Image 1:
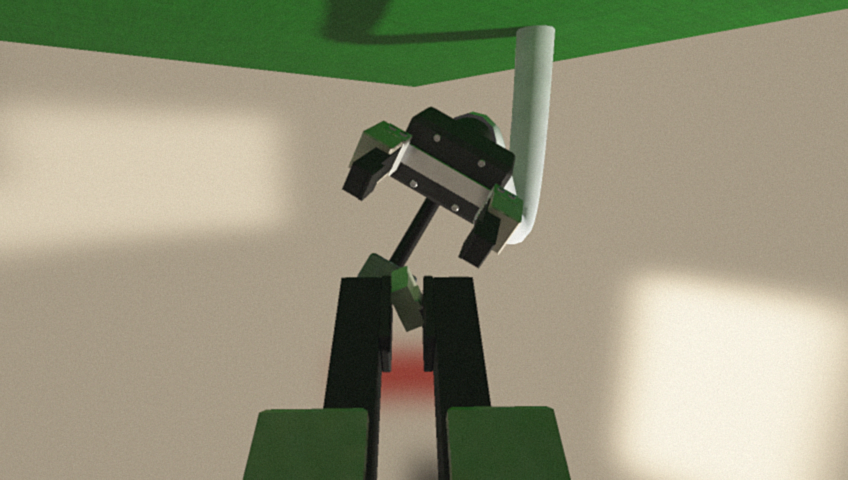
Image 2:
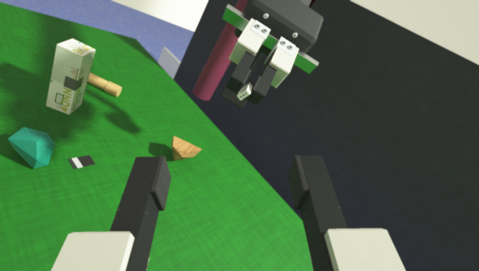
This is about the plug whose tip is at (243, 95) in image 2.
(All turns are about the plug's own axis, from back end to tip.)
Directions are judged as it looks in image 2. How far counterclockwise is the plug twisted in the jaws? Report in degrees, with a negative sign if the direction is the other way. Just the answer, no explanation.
-23.2

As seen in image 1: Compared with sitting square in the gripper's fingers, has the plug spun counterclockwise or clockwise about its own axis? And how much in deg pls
counterclockwise, 23.2°

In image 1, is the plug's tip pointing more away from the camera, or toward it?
away
